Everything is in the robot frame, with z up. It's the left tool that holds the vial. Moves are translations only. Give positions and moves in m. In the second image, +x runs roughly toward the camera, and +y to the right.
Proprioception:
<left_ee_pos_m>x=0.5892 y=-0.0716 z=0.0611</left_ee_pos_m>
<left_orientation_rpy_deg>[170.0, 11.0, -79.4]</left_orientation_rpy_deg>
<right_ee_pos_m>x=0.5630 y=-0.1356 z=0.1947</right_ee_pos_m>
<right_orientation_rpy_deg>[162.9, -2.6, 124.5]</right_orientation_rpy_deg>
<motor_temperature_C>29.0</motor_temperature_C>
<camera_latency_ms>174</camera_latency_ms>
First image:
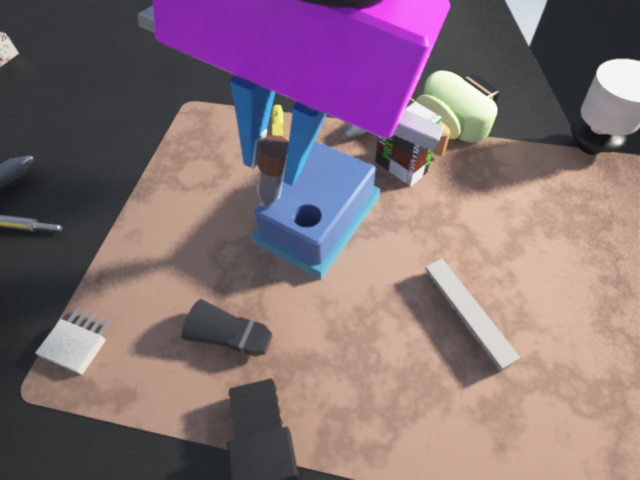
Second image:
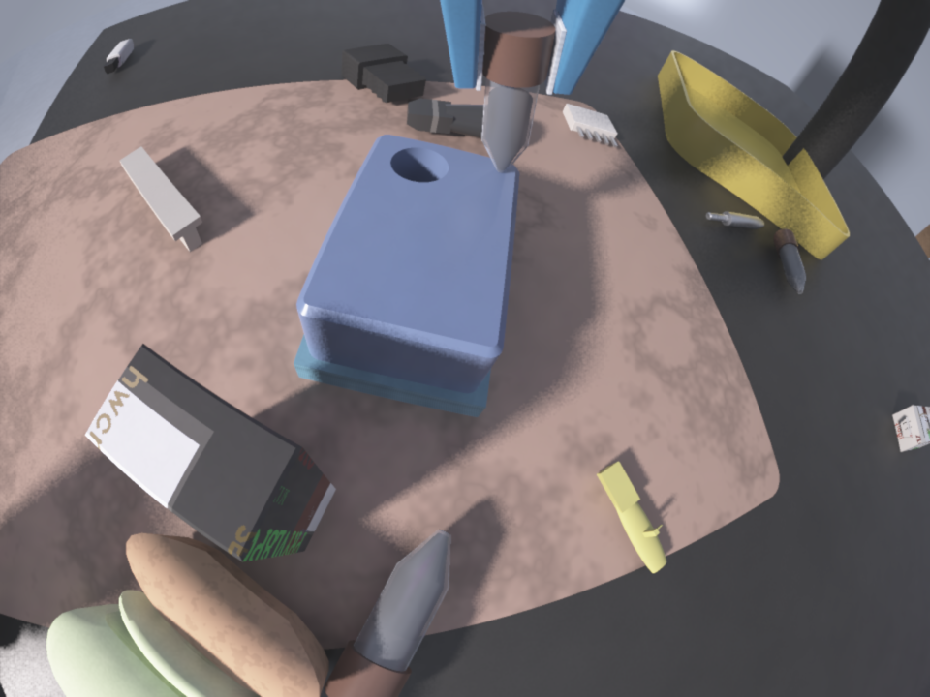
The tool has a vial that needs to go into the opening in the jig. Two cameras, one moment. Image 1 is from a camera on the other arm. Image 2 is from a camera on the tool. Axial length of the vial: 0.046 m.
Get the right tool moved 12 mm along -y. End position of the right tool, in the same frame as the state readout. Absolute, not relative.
x=0.5630 y=-0.1476 z=0.1947
